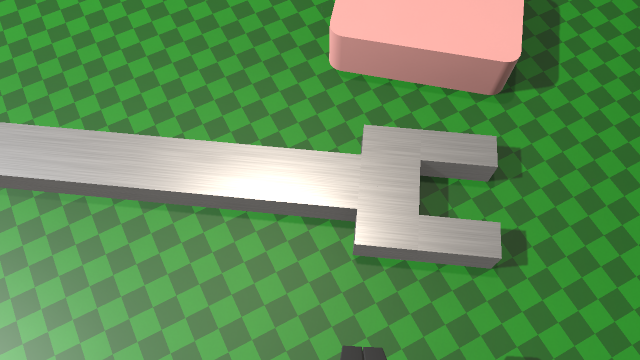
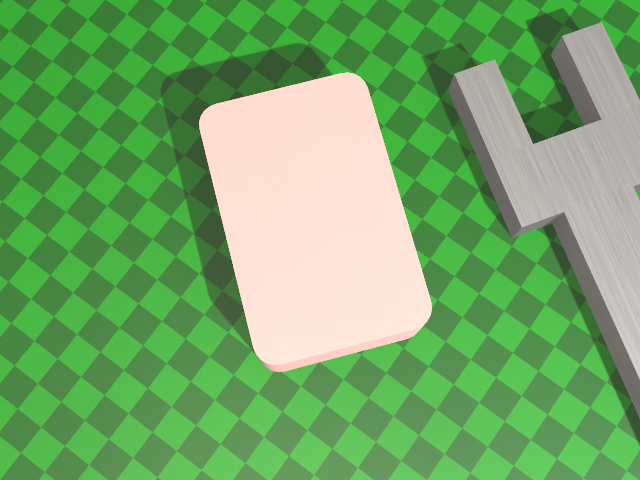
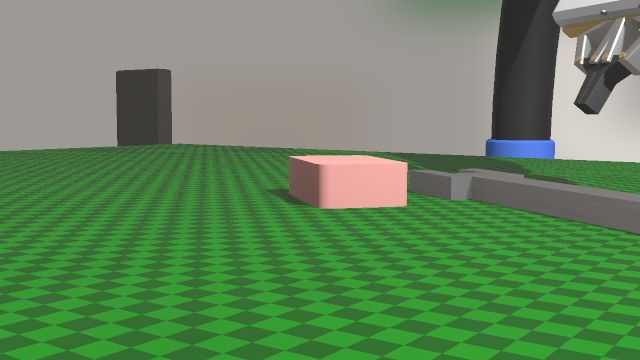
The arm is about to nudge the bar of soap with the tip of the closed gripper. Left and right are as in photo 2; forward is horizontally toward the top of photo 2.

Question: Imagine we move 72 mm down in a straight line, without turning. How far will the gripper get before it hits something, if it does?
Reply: About 55 mm
